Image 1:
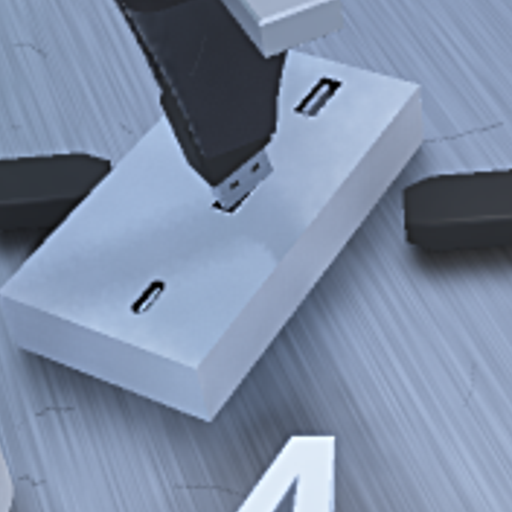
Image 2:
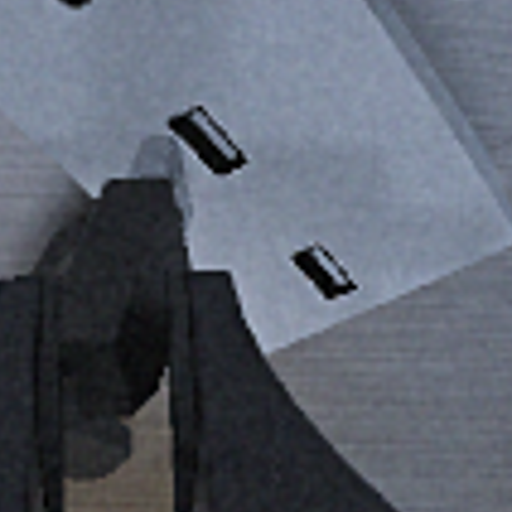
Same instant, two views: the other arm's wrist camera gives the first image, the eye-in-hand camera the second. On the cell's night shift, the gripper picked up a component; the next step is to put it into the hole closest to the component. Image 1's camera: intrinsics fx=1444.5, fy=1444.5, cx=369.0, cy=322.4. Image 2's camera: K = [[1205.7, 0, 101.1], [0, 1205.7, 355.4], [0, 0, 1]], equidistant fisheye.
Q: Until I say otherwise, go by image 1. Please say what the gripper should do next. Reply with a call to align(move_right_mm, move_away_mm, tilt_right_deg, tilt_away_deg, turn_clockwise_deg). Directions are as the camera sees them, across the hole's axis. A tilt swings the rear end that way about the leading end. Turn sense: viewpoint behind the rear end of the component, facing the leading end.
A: align(-1.2, 5.6, 6, 17, -21)
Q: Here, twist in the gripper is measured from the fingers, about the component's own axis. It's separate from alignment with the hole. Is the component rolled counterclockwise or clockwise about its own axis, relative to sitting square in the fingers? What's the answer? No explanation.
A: counterclockwise
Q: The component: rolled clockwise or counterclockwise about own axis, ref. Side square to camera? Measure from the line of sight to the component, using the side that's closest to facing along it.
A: counterclockwise
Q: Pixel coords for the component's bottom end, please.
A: [243, 184]
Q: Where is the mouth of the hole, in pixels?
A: [238, 190]
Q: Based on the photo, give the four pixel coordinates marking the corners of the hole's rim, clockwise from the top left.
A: [244, 167], [266, 174], [232, 214], [210, 207]
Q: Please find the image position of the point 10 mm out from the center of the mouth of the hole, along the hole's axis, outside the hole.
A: [230, 153]
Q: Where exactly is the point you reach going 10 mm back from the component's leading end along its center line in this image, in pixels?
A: [232, 157]
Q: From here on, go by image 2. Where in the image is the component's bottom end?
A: [168, 174]
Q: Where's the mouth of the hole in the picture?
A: [209, 142]
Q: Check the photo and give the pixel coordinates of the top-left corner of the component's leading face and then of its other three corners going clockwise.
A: [142, 136], [176, 133], [194, 212], [161, 214]
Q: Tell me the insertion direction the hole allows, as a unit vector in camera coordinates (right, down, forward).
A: [-0.02, -0.79, 0.61]
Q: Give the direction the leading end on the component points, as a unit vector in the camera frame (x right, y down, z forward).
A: [0.23, -0.65, 0.72]
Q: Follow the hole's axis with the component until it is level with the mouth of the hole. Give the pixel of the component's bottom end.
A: [166, 141]
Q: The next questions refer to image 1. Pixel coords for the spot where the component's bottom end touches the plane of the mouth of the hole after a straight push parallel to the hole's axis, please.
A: [248, 207]
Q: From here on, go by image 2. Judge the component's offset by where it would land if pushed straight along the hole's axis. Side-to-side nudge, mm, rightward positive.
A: 6 mm
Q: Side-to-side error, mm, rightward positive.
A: -6 mm
